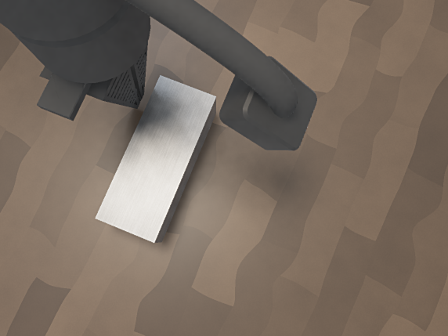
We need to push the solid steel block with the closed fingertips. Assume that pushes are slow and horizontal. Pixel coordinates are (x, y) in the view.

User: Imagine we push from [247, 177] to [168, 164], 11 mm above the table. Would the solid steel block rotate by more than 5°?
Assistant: No.
